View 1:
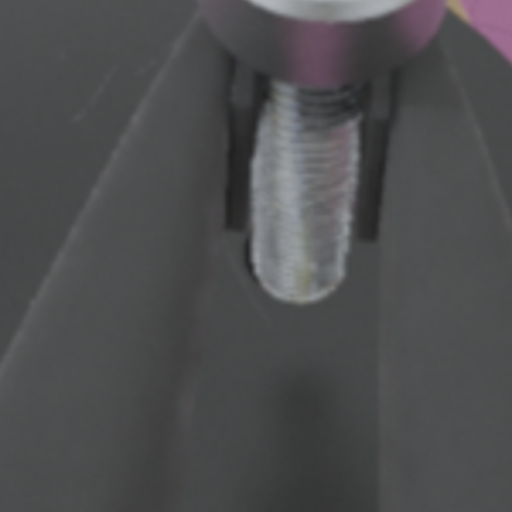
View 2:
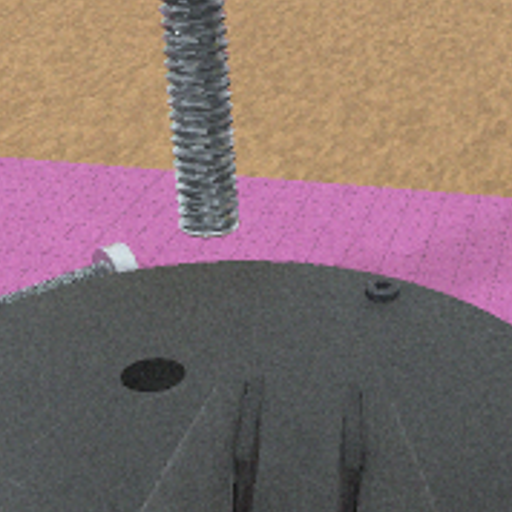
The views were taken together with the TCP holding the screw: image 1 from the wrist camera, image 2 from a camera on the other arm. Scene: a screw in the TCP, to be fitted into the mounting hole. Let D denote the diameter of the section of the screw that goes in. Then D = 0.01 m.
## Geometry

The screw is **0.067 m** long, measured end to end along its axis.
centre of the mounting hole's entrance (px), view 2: (152, 374)
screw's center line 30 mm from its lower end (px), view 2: (194, 34)

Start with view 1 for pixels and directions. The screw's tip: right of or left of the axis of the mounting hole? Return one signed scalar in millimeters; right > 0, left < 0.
1

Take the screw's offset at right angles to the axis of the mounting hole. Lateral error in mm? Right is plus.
1 mm
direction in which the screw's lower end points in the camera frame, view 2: [0.02, 0.85, 0.52]

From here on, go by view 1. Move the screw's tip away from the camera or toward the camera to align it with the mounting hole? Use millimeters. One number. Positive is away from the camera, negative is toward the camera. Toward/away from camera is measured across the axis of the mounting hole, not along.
12

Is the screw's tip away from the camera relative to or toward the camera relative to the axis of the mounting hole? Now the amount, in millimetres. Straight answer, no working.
toward, 12 mm
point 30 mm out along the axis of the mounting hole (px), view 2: (133, 212)
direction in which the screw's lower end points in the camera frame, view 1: [-0.06, 0.51, 0.86]
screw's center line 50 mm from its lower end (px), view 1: (318, 23)
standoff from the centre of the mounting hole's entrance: 26 mm
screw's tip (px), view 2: (209, 227)

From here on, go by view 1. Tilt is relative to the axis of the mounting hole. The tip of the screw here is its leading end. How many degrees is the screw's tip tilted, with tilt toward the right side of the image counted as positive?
-2°

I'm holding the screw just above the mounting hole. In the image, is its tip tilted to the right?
No
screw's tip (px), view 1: (299, 262)
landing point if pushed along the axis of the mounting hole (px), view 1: (301, 339)
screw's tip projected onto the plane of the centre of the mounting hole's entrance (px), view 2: (220, 364)
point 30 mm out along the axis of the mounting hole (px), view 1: (282, 148)
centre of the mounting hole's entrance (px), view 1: (286, 252)
